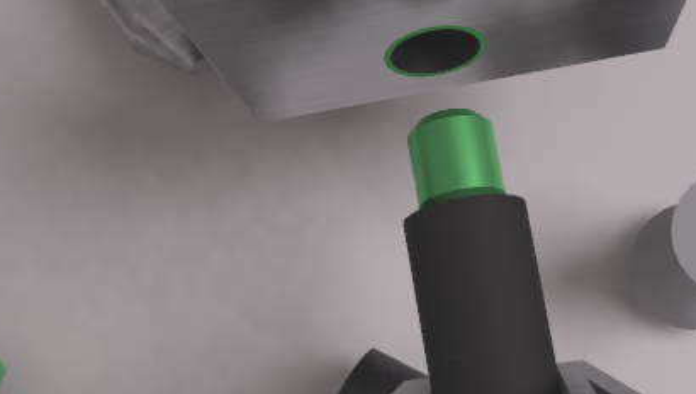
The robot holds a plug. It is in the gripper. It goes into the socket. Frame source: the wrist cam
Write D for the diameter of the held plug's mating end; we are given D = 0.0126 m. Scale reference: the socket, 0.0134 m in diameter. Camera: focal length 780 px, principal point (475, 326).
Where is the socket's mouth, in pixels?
(435, 52)
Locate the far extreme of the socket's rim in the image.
(439, 72)
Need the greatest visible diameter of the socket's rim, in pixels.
91
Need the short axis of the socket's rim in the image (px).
42
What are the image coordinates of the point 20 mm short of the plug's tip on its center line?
(471, 255)
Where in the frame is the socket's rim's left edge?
(390, 60)
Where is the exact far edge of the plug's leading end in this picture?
(449, 132)
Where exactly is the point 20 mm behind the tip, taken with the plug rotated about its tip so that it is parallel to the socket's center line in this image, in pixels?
(472, 255)
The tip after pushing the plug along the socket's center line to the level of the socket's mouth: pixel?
(435, 52)
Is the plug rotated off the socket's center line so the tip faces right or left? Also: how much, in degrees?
0°
